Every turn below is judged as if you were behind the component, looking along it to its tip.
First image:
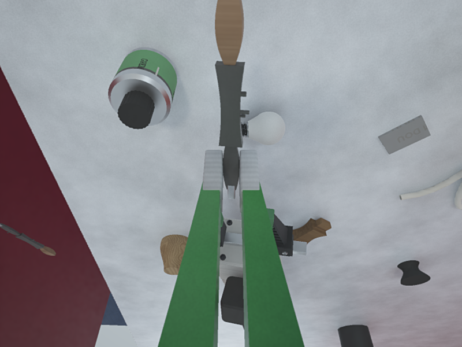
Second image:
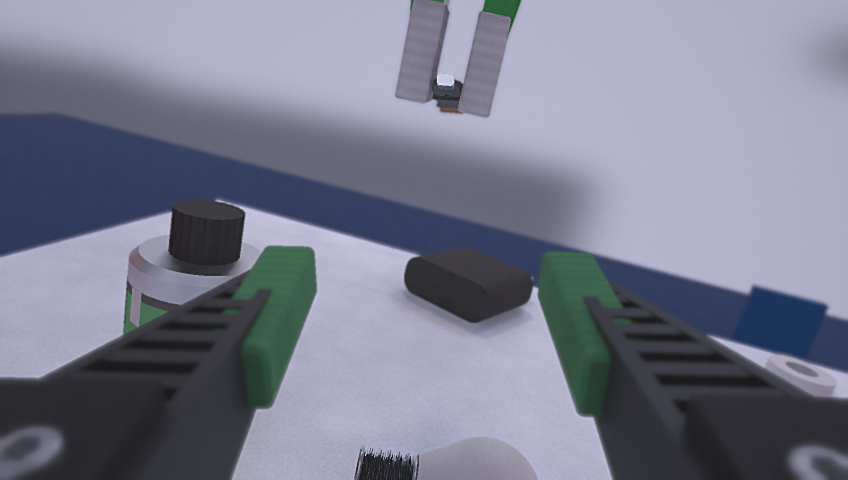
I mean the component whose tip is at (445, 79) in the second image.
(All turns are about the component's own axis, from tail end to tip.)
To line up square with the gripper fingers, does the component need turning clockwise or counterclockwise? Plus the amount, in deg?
counterclockwise, 7.8 degrees
